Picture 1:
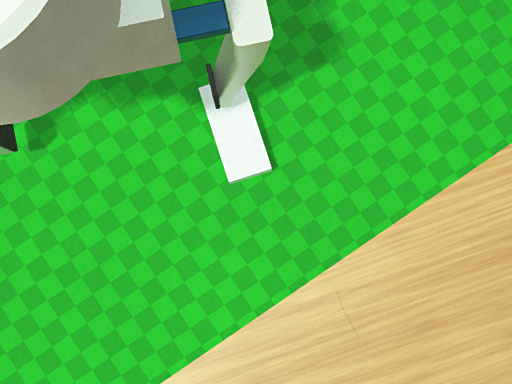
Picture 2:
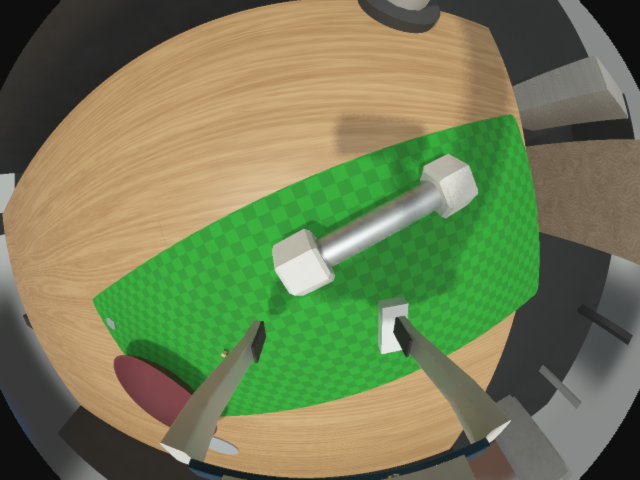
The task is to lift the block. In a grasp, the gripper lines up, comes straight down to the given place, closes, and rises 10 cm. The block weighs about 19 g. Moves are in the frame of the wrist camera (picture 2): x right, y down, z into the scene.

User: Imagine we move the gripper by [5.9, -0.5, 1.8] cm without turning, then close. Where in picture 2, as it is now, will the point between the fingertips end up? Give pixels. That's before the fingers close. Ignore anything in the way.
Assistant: [392, 313]

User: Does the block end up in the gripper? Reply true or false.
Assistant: true
